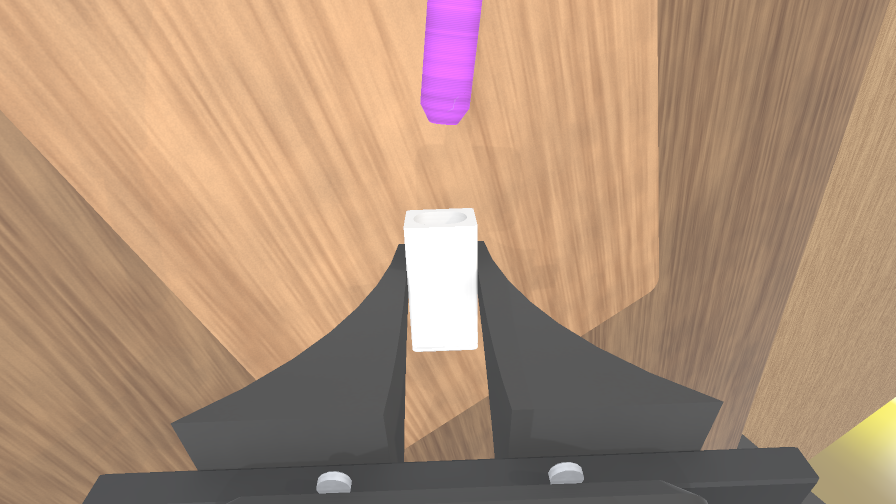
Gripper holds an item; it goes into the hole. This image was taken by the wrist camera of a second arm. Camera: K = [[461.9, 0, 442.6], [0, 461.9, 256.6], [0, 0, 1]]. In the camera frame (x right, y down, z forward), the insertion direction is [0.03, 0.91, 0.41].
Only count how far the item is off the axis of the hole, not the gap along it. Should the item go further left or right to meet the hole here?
left

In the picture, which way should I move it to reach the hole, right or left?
left

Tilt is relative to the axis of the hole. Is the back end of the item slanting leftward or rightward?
It slants rightward.

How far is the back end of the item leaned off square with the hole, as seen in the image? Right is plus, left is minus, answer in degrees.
7°

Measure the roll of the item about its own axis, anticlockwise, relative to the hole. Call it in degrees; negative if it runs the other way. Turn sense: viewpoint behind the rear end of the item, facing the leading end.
1

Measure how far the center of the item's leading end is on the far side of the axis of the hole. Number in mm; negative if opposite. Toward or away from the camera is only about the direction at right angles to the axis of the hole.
1.9

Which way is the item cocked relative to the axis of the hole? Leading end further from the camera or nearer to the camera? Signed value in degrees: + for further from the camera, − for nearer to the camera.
5

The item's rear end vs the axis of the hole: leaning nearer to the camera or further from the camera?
Nearer
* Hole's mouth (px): (440,217)
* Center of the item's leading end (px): (443,122)
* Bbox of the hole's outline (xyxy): [413, 211, 466, 224]
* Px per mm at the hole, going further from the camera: 1.2
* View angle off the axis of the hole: 71 degrees
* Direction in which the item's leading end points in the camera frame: [-0.10, 0.87, 0.48]
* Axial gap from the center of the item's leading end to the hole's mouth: 24.4 mm
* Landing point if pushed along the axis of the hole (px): (446,215)
